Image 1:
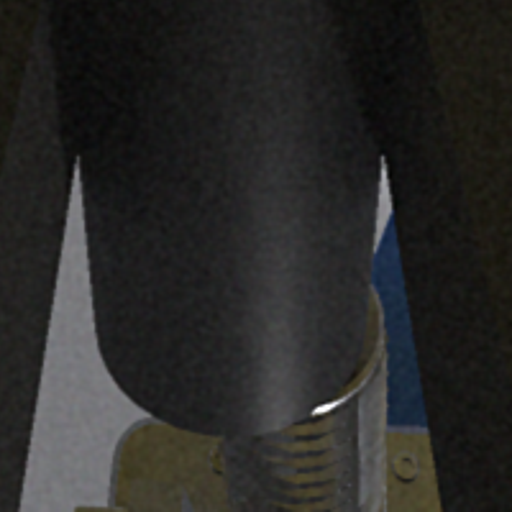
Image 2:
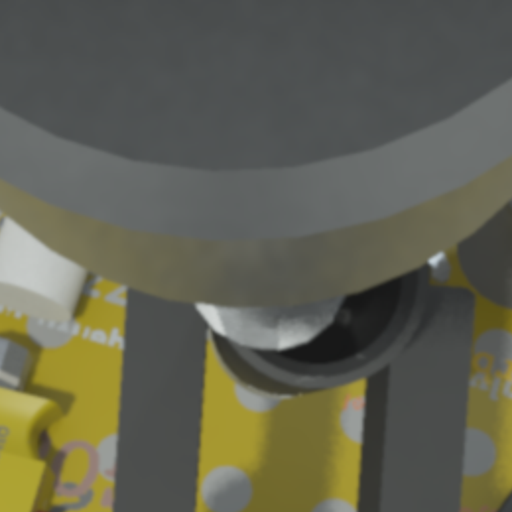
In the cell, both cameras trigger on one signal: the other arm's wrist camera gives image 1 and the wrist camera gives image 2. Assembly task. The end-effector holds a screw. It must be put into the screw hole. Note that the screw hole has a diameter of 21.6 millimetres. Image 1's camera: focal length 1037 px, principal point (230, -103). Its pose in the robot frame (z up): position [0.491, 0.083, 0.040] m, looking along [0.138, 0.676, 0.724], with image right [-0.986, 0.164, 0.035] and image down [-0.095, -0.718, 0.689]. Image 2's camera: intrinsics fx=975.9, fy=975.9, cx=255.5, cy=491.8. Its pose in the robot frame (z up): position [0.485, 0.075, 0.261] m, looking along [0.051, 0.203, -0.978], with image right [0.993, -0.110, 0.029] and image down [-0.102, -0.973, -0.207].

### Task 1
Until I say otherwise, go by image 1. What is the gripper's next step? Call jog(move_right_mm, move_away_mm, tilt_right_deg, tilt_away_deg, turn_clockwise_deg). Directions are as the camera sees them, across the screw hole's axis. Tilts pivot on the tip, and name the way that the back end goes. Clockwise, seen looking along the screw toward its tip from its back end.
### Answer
jog(-6.3, -0.1, -4, -5, 0)
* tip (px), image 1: (291, 318)
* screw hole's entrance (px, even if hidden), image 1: (230, 309)
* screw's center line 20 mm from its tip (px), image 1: (299, 419)
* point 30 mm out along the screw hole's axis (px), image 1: (230, 479)
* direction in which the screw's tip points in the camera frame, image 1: [-0.08, -0.81, -0.58]
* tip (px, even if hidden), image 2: (270, 273)
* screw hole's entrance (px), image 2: (319, 277)
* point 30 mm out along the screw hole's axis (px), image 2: (354, 232)
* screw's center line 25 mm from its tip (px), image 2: (266, 211)
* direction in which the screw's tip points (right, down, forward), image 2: [0.03, 0.02, 1.00]
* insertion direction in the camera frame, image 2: [-0.05, -0.08, 1.00]
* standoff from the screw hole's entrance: 1 mm
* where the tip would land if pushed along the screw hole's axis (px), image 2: (269, 274)
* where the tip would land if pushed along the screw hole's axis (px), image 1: (291, 310)
